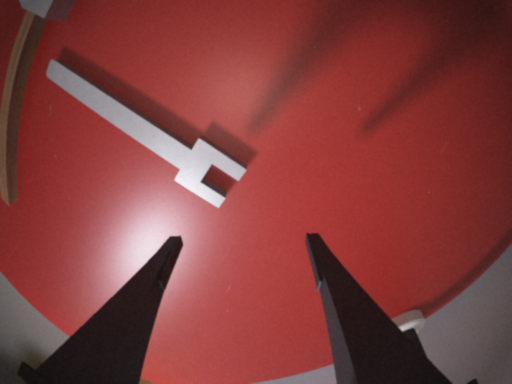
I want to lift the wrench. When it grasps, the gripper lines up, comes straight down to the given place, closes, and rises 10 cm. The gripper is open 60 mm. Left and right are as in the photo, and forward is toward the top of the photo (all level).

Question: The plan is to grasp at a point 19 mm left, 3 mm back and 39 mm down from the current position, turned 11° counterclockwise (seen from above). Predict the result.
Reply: A finger catches its edge, and pushes it aside.
